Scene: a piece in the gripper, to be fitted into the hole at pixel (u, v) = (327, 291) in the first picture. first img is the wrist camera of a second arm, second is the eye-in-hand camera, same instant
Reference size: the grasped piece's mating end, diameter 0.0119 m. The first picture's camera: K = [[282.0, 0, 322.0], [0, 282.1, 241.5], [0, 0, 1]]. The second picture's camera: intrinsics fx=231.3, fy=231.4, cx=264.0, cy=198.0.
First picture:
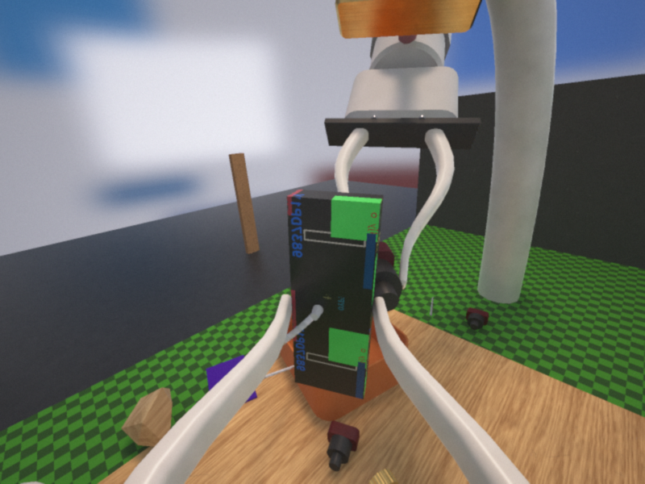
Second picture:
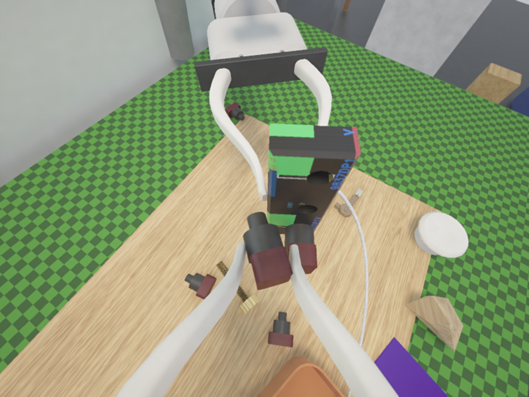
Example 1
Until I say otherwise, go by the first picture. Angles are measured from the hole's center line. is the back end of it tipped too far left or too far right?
left
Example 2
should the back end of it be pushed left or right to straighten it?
right
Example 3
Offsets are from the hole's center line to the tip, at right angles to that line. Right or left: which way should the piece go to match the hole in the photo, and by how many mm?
Left, 30.7 mm
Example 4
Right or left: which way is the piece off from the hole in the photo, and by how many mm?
Right, 30.7 mm
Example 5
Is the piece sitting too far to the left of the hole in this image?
No
